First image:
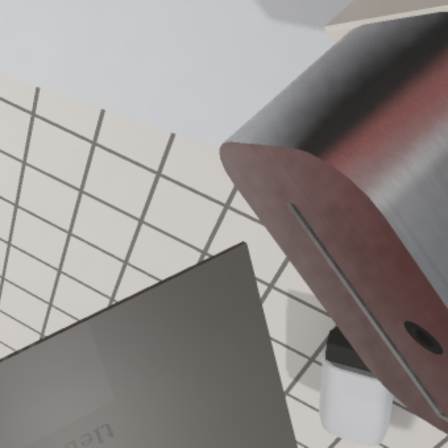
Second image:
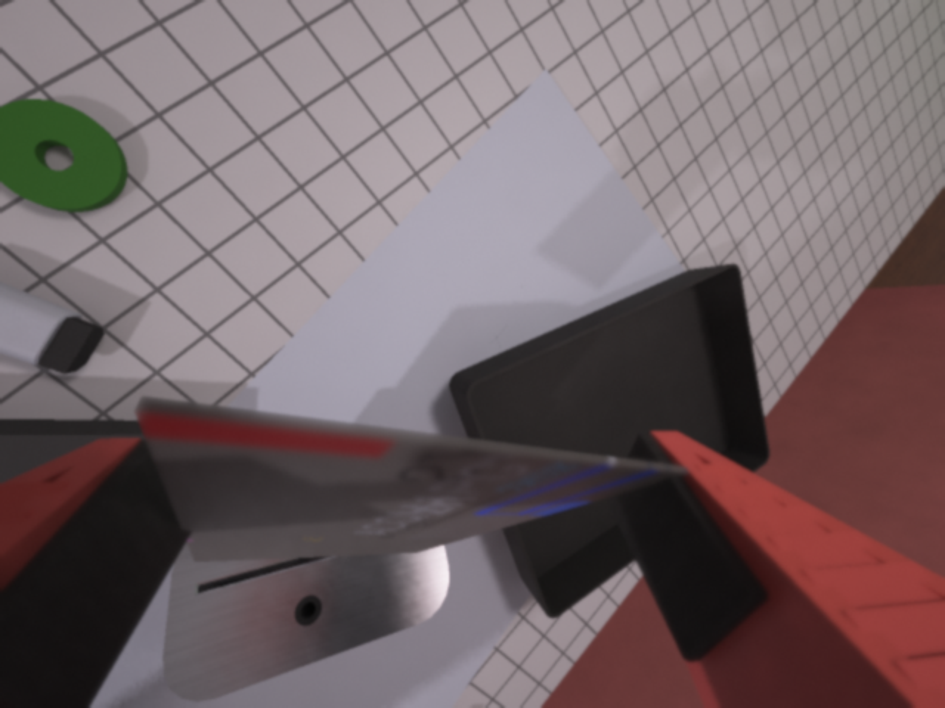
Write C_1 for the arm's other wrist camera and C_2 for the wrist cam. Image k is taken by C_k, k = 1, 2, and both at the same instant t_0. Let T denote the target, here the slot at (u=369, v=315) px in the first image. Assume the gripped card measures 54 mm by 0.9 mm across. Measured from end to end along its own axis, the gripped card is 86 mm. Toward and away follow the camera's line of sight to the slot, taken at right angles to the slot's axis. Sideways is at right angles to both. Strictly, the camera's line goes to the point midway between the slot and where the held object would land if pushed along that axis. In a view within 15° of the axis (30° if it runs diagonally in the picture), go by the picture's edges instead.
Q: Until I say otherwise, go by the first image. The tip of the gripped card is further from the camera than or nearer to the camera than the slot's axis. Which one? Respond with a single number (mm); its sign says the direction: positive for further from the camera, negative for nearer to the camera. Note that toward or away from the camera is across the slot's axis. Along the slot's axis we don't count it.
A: -4
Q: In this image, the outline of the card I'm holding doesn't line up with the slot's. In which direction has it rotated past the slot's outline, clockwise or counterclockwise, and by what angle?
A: Clockwise, 12°.
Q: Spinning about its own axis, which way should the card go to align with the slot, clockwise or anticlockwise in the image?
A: It should go anticlockwise.
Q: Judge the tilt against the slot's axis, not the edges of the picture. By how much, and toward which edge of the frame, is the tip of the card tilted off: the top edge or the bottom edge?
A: 14° toward the bottom edge
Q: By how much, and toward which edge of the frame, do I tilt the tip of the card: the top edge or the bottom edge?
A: 14° toward the top edge
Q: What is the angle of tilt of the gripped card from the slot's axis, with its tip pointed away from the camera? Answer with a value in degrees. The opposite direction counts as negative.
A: 10
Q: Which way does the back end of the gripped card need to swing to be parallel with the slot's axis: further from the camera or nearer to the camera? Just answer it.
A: Further
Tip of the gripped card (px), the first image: (277, 367)
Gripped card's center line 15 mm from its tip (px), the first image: (206, 405)
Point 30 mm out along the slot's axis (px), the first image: (256, 426)
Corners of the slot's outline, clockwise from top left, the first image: (287, 205), (294, 206), (447, 419), (438, 415)
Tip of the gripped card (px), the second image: (321, 554)
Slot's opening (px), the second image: (306, 559)
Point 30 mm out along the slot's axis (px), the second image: (288, 558)
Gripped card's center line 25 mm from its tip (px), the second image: (346, 541)
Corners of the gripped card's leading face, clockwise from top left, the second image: (203, 557), (413, 549), (413, 553), (202, 562)
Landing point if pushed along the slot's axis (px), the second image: (328, 556)
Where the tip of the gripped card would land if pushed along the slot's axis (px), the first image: (355, 292)
